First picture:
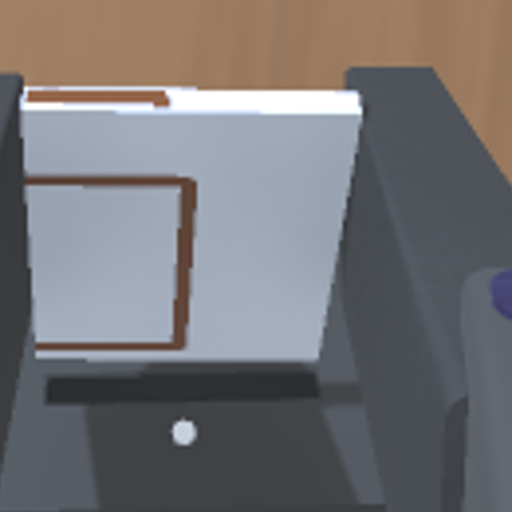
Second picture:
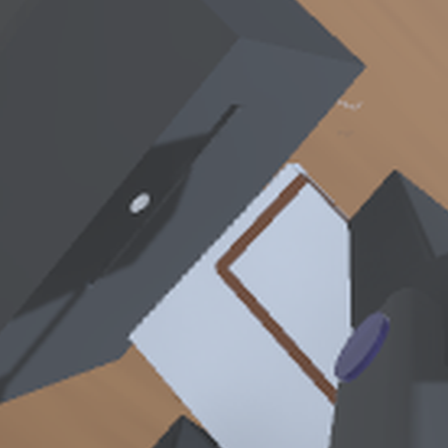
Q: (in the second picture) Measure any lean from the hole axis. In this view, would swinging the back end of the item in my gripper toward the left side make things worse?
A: Yes
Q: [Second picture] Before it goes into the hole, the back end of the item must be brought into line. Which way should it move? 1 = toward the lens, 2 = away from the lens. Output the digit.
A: 1
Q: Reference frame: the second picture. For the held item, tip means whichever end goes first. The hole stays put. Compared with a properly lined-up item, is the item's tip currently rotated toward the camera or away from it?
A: The tip is rotated 2° toward the camera.
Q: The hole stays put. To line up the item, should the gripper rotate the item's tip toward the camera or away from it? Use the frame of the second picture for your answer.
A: Rotate the tip 2° away from the camera.
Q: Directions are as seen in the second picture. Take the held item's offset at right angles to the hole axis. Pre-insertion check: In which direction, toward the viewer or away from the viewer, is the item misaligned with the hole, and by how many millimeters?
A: Toward the viewer, 1 mm
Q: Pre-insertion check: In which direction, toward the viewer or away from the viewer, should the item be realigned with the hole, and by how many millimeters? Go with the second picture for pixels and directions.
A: Away from the viewer, 1 mm
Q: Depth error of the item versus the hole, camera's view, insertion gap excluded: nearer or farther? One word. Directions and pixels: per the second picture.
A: nearer
